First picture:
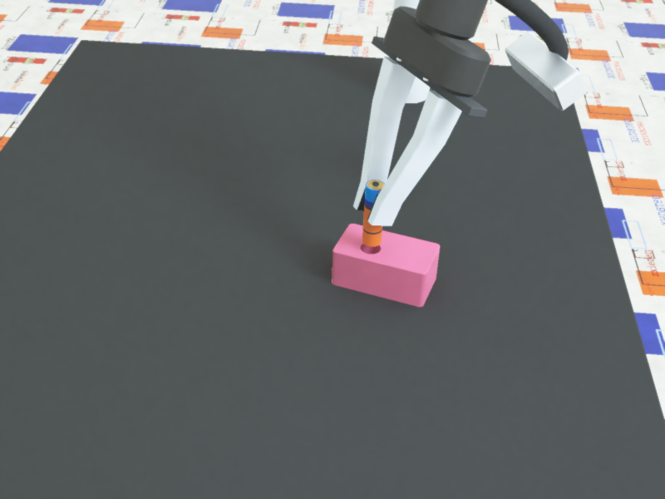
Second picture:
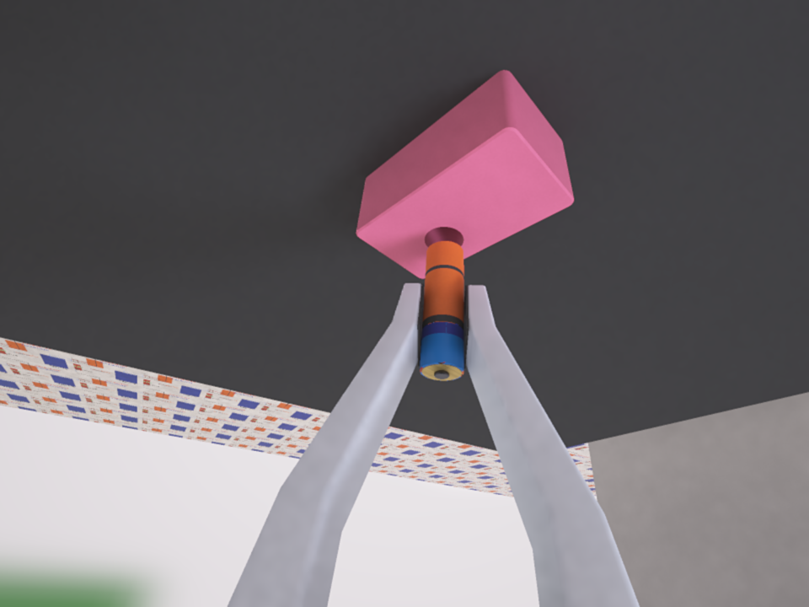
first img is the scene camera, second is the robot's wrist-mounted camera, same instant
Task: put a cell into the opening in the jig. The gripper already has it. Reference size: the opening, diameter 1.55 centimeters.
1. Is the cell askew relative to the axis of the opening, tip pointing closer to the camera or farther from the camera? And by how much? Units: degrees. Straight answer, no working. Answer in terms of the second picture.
0°
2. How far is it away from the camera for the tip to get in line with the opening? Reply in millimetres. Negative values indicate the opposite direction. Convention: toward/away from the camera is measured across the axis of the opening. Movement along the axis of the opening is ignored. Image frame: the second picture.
+0.2
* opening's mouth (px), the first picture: (370, 248)
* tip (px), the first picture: (371, 241)
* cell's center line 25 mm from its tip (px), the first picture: (373, 213)
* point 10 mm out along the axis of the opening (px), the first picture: (371, 237)
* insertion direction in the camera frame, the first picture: [-0.03, 0.80, 0.59]
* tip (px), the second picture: (444, 252)
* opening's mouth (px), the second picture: (444, 240)
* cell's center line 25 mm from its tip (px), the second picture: (443, 307)
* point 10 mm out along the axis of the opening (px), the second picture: (443, 260)
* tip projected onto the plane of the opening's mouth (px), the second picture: (445, 239)
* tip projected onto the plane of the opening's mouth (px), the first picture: (371, 248)
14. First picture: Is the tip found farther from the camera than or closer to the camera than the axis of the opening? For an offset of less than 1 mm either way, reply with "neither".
neither
